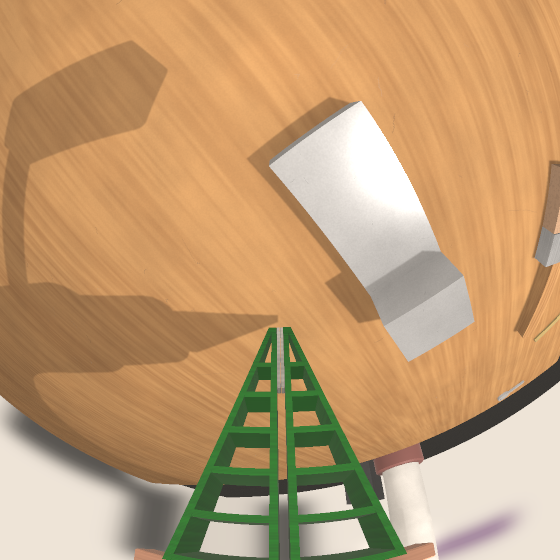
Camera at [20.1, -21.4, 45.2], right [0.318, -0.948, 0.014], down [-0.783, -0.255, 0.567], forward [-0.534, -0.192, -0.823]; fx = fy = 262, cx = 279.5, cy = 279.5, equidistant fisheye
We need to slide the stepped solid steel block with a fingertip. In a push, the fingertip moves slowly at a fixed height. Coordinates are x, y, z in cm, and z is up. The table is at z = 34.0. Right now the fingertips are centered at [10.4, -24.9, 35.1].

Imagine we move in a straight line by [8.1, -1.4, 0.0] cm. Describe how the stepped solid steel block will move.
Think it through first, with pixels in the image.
The push goes from [279, 330] to [373, 202].
In the image, it goes mostly up.
The center of mass is at [398, 260].
The push's line passes left of the center of mass.
Pushing up, left of the center of mass, turns it clockwise.
Answer: It slides, and turns clockwise by about 30° (seen from above).

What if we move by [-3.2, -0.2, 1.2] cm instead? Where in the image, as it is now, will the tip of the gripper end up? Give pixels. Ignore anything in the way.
[266, 380]

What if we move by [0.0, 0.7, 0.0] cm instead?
[267, 328]
